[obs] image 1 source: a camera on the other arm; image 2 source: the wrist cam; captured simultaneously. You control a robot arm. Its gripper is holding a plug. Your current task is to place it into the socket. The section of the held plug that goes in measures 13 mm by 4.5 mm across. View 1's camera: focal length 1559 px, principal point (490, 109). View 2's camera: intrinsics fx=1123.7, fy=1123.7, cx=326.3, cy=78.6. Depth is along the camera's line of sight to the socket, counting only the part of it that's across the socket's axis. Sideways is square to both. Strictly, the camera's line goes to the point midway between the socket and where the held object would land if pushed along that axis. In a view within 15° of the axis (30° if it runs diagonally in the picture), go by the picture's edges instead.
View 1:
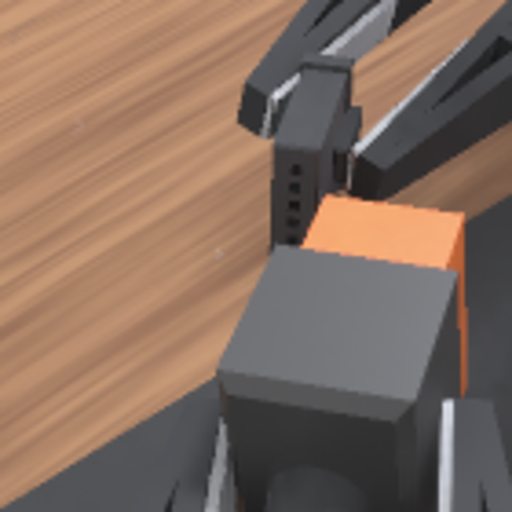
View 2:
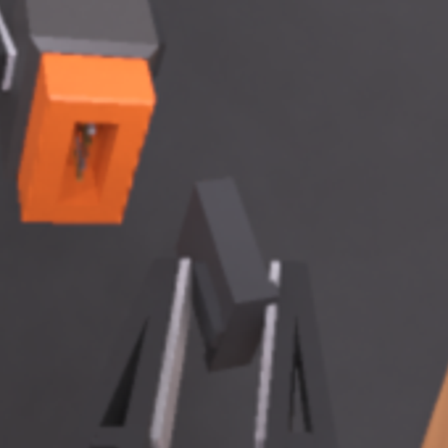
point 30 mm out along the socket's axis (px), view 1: (473, 94)

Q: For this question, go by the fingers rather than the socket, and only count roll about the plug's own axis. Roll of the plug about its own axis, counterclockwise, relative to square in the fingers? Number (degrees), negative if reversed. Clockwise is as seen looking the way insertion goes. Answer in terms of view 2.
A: -16

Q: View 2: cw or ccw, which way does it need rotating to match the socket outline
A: cw

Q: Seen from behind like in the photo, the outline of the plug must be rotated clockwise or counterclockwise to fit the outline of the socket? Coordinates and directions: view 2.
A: clockwise
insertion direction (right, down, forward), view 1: [-0.21, 0.59, -0.78]
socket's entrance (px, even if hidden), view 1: (399, 290)
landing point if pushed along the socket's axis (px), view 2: (190, 162)

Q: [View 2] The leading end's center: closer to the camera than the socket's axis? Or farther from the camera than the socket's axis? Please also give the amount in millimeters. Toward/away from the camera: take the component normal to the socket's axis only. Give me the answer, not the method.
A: 3.3 mm farther

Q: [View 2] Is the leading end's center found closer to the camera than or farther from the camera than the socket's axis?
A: farther
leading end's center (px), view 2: (202, 212)
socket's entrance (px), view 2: (87, 165)
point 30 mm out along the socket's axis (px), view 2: (121, 379)

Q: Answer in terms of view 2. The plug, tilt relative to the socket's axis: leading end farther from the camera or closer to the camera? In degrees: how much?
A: 8° closer
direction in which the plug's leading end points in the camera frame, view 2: [-0.33, -0.74, 0.59]
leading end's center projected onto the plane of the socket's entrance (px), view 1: (265, 263)
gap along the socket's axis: 8.2 mm
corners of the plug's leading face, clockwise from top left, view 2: (194, 180), (232, 176), (210, 241), (174, 246)
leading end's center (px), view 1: (293, 205)

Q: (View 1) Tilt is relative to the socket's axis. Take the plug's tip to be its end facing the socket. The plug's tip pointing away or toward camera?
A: toward
